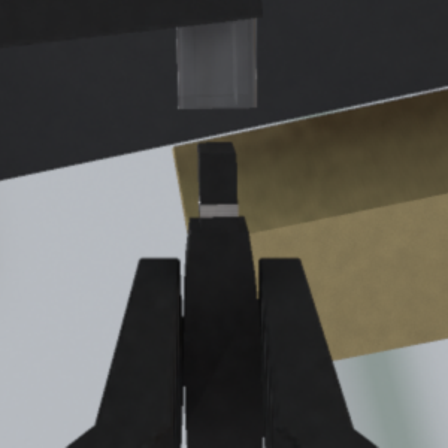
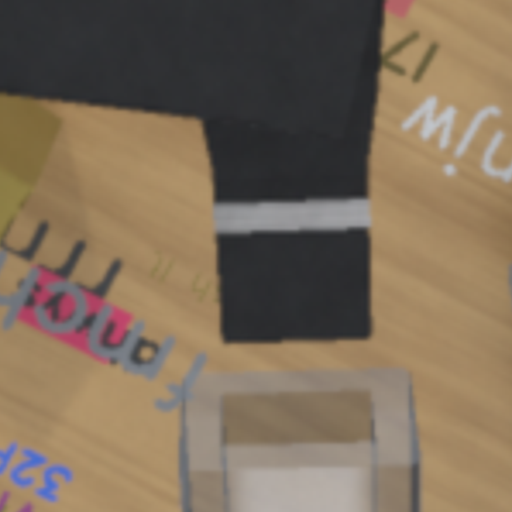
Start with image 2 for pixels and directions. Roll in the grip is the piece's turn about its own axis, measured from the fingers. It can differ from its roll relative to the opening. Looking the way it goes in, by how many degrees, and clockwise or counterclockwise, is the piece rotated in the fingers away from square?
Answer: It's rotated 2° clockwise away from square.
